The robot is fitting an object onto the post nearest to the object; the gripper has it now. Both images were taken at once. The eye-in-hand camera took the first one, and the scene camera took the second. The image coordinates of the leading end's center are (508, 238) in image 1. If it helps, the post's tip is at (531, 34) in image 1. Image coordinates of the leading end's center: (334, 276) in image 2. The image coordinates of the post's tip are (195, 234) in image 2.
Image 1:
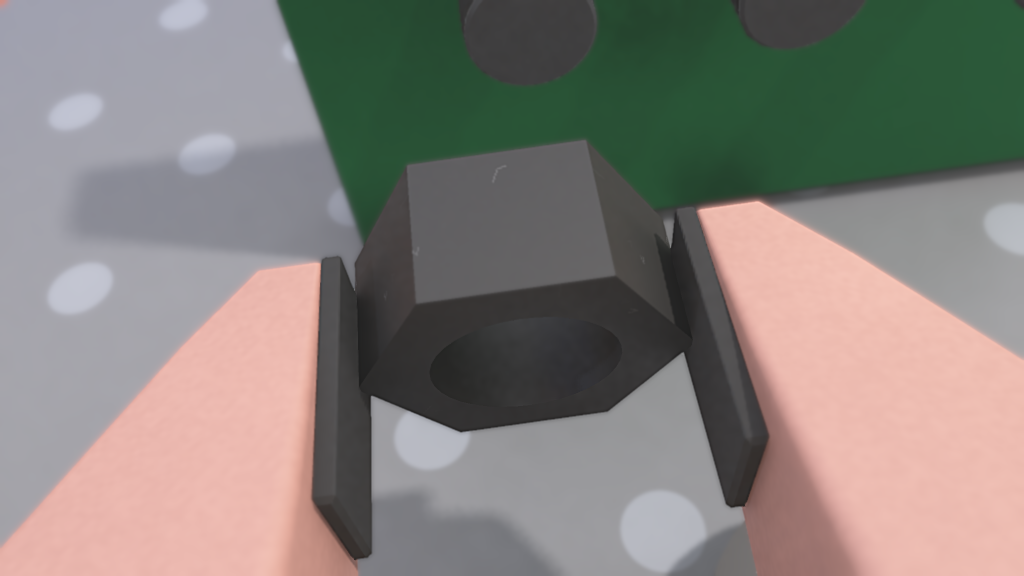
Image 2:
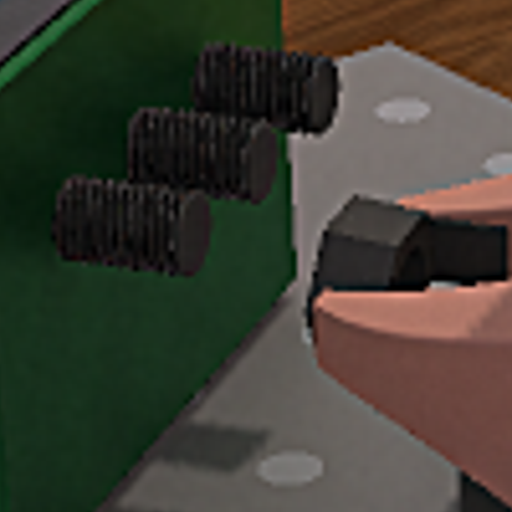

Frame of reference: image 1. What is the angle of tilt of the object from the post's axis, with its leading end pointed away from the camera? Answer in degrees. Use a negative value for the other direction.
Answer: -6

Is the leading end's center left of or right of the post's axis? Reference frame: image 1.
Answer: left

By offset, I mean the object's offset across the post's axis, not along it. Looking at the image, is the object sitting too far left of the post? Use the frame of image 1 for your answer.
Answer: Yes

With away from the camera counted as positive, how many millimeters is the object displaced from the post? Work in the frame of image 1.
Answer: 1 mm
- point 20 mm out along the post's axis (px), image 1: (555, 155)
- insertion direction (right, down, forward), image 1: [-0.11, -0.79, 0.61]
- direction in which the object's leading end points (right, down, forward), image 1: [-0.12, -0.84, 0.52]
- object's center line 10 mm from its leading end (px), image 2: (388, 288)
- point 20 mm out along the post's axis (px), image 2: (300, 248)
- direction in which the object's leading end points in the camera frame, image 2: [-0.96, -0.22, 0.16]
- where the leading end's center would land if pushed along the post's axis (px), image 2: (183, 256)
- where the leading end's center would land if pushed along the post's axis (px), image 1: (482, 52)
